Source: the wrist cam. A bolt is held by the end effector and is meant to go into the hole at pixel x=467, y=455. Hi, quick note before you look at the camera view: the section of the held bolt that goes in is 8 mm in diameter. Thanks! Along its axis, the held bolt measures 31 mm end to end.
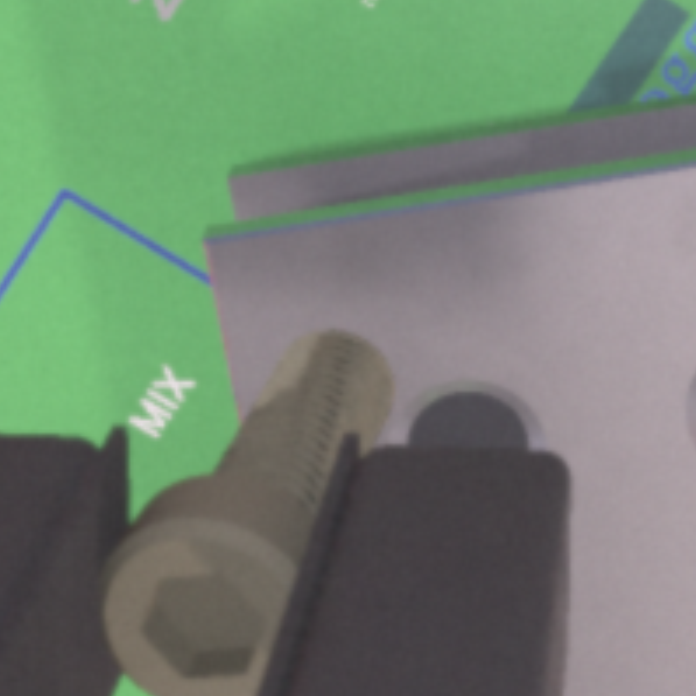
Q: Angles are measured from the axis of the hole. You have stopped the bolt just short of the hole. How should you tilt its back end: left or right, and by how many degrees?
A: Right, 9°
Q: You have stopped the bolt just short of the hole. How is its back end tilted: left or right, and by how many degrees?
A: Left, 9°
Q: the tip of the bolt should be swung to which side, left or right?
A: left
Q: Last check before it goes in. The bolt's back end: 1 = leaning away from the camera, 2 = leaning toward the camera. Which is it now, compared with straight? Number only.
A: 1
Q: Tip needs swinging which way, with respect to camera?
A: Away from the camera.
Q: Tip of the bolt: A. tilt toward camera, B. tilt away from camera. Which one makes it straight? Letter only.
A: B
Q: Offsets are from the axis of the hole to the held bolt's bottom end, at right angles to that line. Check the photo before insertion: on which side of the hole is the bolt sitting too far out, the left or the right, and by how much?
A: The left, 9.3 mm
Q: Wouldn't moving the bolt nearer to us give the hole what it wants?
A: No
